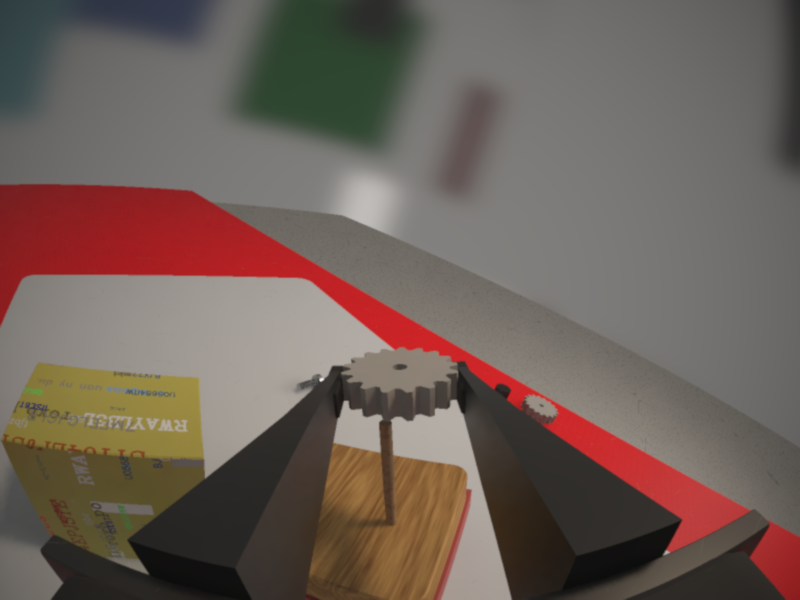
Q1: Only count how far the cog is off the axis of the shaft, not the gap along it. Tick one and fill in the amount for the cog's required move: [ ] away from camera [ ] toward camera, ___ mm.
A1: Toward camera, 2.4 mm
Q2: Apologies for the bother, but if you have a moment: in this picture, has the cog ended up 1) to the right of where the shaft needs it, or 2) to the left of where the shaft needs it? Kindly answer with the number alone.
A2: 1
